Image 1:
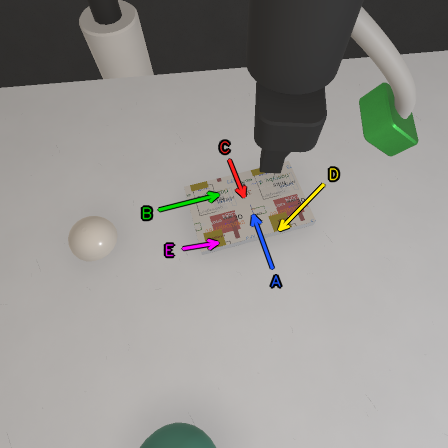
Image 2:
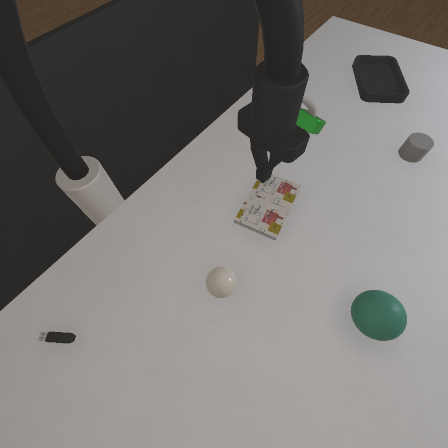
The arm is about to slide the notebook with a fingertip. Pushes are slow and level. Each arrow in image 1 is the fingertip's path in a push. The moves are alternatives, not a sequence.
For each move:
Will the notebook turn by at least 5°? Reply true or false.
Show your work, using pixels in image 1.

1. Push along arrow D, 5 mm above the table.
Center of mass: [247, 205]
Path: [323, 184] to [279, 229]
Looking along the push, its line passes 44 mm left of the center of mass.
Pushing on the left turns it clockwise.
Answer: true

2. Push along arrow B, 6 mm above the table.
Center of mass: [247, 205]
Path: [159, 209] to [217, 195]
Looking along the push, its line passes 22 mm left of the center of mass.
Pushing on the left turns it clockwise.
Answer: true
